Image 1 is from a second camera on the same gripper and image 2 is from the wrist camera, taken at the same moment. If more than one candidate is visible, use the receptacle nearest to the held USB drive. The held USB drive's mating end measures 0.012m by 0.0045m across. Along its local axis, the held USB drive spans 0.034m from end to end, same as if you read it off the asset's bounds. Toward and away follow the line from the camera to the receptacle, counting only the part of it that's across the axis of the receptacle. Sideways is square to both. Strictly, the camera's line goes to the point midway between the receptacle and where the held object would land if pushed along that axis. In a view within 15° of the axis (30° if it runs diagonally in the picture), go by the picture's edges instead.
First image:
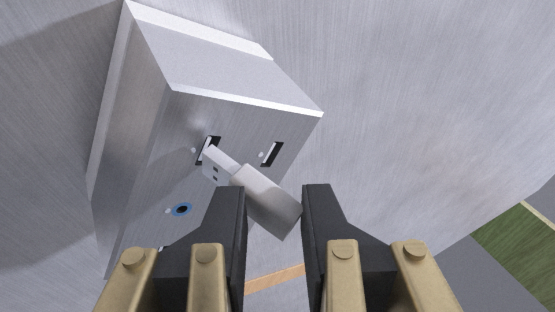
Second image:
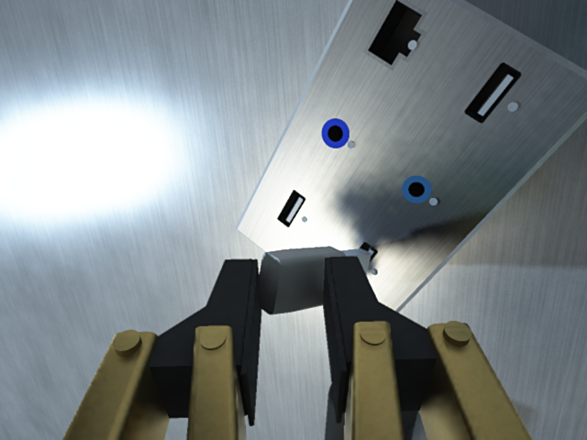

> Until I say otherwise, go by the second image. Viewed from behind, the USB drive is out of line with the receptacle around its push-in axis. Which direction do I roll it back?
Clockwise

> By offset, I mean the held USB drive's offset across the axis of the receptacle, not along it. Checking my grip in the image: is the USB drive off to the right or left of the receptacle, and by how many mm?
Right, 1.8 mm

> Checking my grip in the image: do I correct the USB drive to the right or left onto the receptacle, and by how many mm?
Left, 1.8 mm

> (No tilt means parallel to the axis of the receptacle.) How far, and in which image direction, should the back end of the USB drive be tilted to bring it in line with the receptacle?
30° to the right
